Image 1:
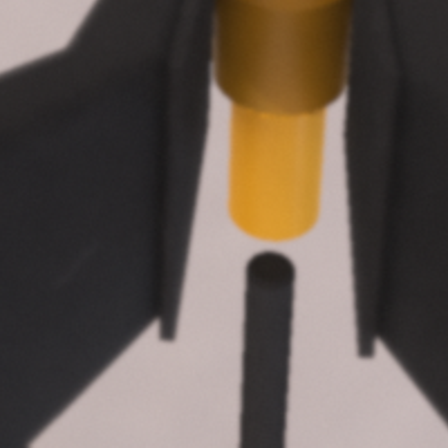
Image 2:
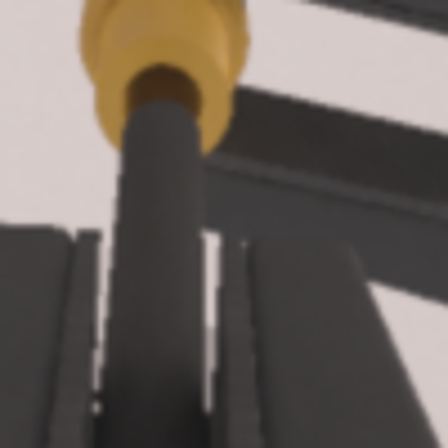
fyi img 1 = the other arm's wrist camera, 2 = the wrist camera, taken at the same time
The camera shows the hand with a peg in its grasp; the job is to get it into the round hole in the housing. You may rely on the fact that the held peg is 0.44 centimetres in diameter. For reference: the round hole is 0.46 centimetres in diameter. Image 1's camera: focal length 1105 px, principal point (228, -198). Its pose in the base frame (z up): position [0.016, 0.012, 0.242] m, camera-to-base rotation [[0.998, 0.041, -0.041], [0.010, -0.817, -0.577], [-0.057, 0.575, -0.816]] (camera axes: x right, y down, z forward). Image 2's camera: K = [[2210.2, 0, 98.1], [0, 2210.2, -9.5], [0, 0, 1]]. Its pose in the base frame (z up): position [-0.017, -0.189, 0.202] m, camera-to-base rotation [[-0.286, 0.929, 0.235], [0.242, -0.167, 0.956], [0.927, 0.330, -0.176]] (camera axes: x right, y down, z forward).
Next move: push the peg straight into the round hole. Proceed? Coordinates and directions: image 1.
Yes. It's lined up and straight, so slide it straight in.
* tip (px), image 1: (270, 266)
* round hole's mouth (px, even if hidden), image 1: (273, 207)
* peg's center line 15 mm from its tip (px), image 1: (264, 389)
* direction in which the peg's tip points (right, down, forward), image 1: [0.02, -0.92, -0.39]
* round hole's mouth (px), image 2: (162, 102)
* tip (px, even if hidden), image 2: (161, 137)
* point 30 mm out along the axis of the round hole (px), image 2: (157, 298)
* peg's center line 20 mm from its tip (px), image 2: (157, 270)
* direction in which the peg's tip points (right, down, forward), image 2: [0.04, -0.23, 0.97]
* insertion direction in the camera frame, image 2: [0.04, -0.23, 0.97]
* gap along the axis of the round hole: 6.6 mm
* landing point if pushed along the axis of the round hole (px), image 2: (162, 102)
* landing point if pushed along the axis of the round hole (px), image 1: (273, 207)
